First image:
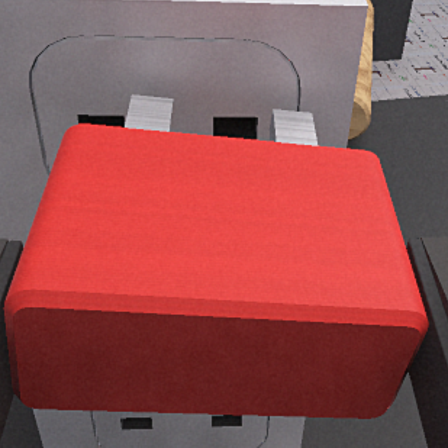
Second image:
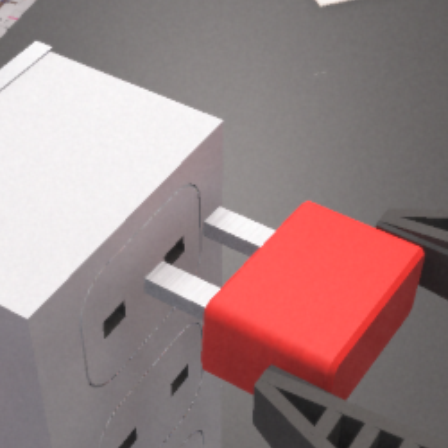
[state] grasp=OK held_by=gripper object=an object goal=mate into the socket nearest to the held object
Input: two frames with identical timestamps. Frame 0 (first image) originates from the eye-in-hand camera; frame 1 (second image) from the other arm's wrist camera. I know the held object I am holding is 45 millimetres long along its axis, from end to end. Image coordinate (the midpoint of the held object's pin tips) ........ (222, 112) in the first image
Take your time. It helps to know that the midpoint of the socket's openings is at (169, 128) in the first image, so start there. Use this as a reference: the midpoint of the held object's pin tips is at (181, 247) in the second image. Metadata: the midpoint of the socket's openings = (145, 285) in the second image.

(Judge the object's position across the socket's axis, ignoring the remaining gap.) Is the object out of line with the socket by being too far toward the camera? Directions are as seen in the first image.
Yes

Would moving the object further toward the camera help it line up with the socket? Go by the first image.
No

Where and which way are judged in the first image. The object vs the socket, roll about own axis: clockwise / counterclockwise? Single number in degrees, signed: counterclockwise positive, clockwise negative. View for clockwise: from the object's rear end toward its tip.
-6

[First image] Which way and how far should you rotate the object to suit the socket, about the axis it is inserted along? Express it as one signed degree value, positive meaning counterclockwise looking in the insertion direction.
+6°

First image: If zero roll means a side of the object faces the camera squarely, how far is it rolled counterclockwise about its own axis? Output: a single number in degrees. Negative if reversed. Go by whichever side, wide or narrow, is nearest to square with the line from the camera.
-6

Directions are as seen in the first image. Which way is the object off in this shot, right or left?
It's off to the right.

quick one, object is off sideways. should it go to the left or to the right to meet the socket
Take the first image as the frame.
to the left

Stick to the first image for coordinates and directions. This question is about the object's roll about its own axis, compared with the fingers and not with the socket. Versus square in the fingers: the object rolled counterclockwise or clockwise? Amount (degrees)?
Clockwise, 6°
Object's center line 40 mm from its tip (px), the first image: (219, 324)
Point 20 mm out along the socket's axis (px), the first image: (158, 212)
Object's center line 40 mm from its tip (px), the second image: (352, 326)
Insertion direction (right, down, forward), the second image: [-0.83, -0.38, 0.41]
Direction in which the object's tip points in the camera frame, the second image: [-0.83, -0.38, 0.41]
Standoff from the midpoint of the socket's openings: 0.35 cm
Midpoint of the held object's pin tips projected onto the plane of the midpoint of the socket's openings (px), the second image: (167, 240)
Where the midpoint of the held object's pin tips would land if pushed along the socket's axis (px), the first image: (222, 100)

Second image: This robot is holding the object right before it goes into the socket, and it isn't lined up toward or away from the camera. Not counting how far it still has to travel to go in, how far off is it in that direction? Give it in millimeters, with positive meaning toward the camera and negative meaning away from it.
-0.6 mm
